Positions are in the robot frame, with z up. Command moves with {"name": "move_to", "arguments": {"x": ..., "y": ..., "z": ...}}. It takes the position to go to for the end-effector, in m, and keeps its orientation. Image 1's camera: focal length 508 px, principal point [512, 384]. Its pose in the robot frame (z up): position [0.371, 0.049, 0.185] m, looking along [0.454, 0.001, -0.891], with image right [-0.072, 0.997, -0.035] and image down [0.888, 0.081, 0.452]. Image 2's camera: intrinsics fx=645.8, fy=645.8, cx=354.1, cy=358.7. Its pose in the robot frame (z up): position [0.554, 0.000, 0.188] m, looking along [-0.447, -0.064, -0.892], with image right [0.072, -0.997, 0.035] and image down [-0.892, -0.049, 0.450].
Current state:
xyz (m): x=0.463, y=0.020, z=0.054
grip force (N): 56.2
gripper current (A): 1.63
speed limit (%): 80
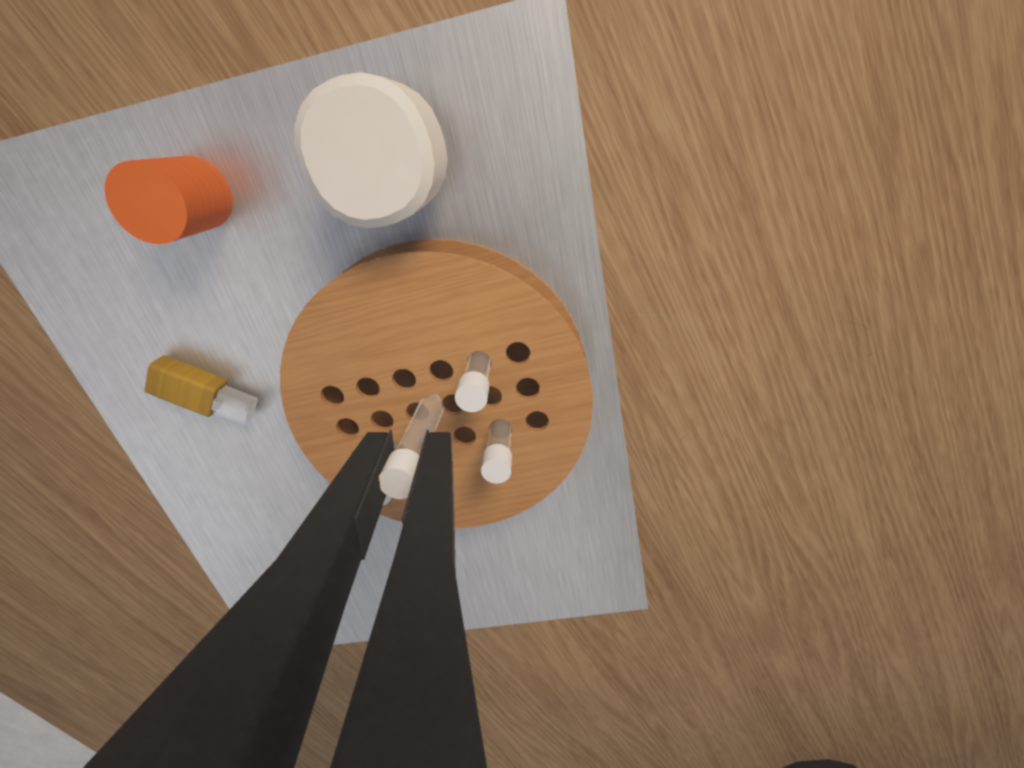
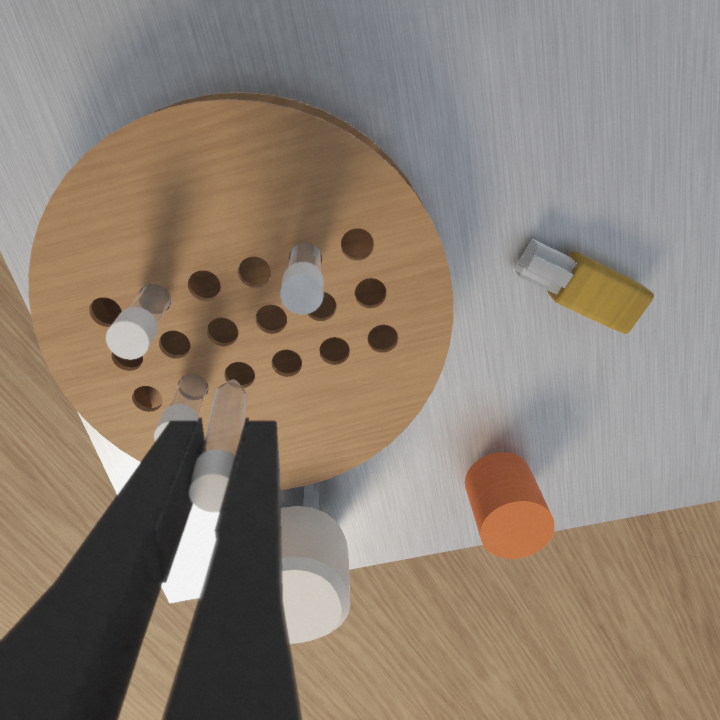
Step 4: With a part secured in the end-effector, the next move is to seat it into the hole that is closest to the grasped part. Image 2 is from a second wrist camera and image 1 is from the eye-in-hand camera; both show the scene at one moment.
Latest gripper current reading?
1.63 A

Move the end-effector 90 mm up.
{"name": "move_to", "arguments": {"x": 0.463, "y": 0.020, "z": 0.144}}
